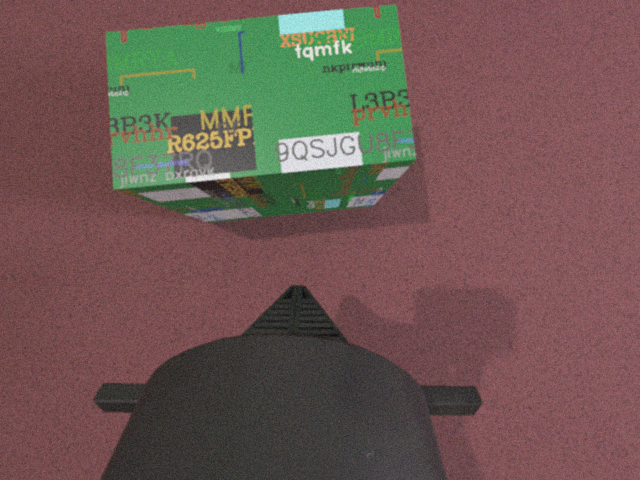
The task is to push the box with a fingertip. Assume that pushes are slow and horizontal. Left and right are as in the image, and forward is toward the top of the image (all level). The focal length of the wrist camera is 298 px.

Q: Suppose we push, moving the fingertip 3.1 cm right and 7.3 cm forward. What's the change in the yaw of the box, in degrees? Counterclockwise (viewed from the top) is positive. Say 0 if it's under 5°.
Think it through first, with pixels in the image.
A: The push goes from (298, 290) to (365, 133).
In the image, it goes mostly up.
The center of mass is at (276, 143). Projected to the push's height, it's at (267, 120).
The push's line passes right of the center of mass.
Pushing up, right of the center of mass, turns it counterclockwise.
Answer: 19

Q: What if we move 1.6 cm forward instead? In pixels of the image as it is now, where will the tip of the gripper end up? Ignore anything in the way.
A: (298, 255)

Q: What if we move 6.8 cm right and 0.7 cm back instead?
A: (448, 306)
